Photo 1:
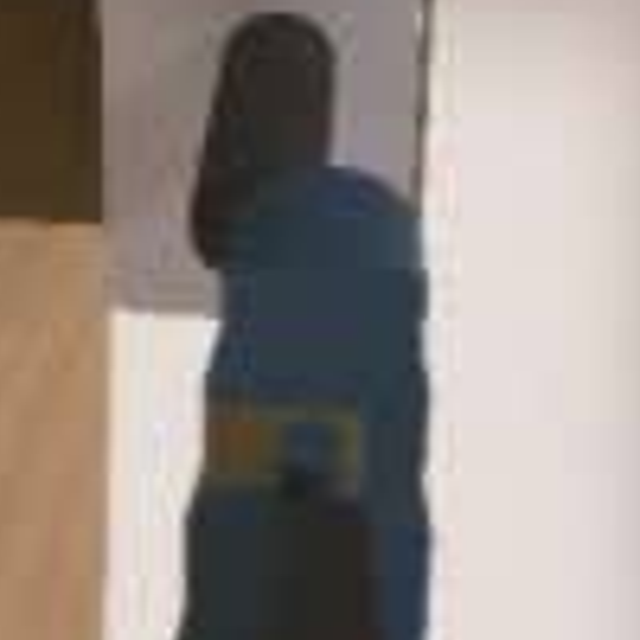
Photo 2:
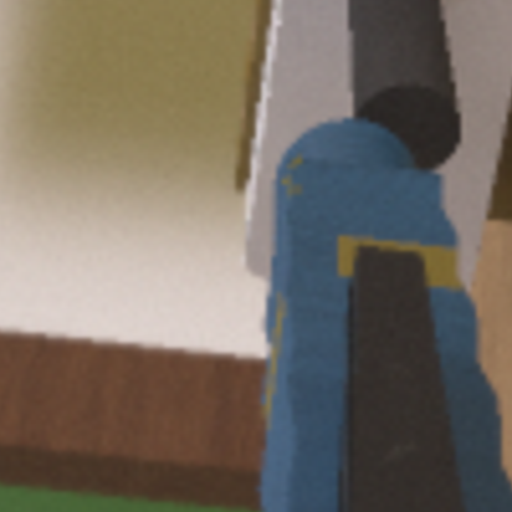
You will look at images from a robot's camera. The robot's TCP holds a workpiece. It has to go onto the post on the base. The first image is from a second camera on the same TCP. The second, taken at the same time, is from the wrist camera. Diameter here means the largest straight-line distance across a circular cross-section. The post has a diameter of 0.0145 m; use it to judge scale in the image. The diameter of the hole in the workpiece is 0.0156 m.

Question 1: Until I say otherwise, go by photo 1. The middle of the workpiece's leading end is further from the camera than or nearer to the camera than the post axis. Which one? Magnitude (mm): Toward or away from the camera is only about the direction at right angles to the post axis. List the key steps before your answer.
Photo 1: leading end at (329, 236), post at (255, 226)
Photo 2: leading end at (346, 186), post at (407, 131)
Let g be the gap along the axis, d the offset away from photo 1's camera, and s the offset to the right in photo 1
s ≈ 7.5 mm
In photo 1 it looks -0.2 mm out along the axis: 0.54 g + 0.84 d - 0.03 s = -0.2
In photo 2 it looks 6.1 mm out along the axis: 0.6 g - 0.76 d - 0.25 s = 6.1
Solving: g = 7.3 mm, d = -4.7 mm
So: nearer, 4.7 mm
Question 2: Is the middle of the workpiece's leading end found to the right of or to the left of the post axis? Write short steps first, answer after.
Leading end at (329, 236), post at (255, 226)
Gap along the axis ≈ 7.4 mm
Pushed straight on, it lands at (331, 196)
Its miss has a component of 72.3 px to the right
Scale that way ≈ 9.64 px/mm
Offset = 72.3 / 9.64 = 7.5 mm
So: right
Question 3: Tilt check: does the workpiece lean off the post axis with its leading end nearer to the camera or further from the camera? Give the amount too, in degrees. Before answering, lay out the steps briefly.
If it were straight, the workpiece would be seen about 32° from end-on
It's seen about 43° from end-on
Its tail end leans 43 - 32 = 11° further from the camera, so its leading end points nearer to the camera
So: nearer, 11 degrees
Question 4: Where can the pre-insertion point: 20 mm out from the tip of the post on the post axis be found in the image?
(238, 344)
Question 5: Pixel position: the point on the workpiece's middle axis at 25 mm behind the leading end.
(316, 442)
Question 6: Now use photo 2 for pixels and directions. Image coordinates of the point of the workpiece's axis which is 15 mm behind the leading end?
(353, 249)
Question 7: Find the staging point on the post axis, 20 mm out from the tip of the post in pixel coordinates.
(418, 236)
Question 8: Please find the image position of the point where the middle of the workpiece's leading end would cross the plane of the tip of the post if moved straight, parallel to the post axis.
(345, 149)
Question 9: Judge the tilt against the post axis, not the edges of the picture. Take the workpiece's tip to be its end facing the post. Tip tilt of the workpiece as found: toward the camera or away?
As found, the tip is tilted 11° away from the camera.
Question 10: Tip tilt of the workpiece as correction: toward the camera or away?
As correction, the tip should be tilted 11° toward the camera.
